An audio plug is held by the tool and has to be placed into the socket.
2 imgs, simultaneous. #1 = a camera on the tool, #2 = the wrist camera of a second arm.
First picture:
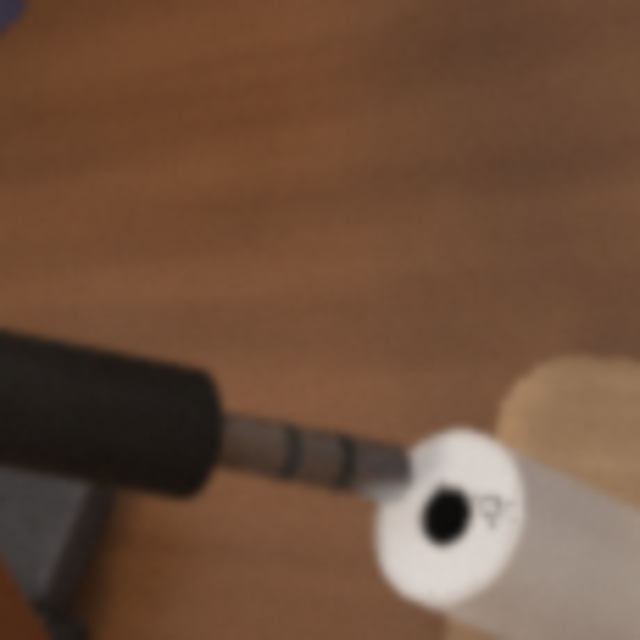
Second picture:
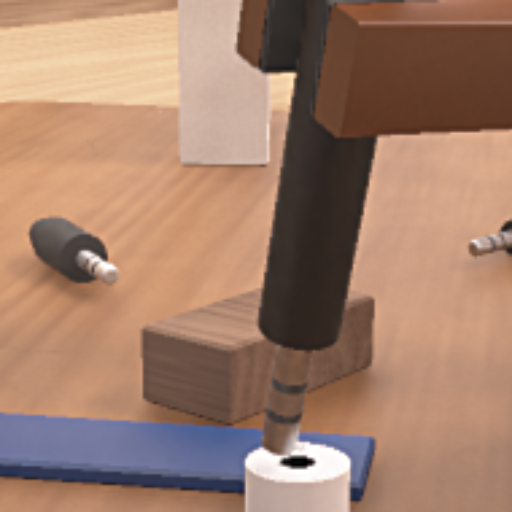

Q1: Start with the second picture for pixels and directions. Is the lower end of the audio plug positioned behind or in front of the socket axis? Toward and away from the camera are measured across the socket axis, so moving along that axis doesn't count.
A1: In front
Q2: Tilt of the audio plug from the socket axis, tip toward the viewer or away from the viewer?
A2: Away
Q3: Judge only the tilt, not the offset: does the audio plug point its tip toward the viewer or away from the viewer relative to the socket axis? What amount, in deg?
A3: 14 degrees away
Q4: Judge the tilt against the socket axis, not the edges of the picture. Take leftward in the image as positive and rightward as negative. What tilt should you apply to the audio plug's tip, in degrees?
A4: -8°
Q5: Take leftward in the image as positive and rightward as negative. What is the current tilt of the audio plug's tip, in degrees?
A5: 8°
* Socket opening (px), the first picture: (446, 516)
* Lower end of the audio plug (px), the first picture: (402, 474)
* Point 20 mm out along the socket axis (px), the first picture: (190, 398)
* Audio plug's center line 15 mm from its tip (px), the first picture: (172, 430)
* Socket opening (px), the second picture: (297, 462)
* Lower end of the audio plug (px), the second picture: (277, 449)
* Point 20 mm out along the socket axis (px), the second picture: (300, 267)
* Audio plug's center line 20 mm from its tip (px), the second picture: (308, 272)
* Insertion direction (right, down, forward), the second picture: [-0.02, 0.93, 0.37]
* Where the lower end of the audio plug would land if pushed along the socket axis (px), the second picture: (277, 467)
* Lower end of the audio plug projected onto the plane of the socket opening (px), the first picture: (427, 486)
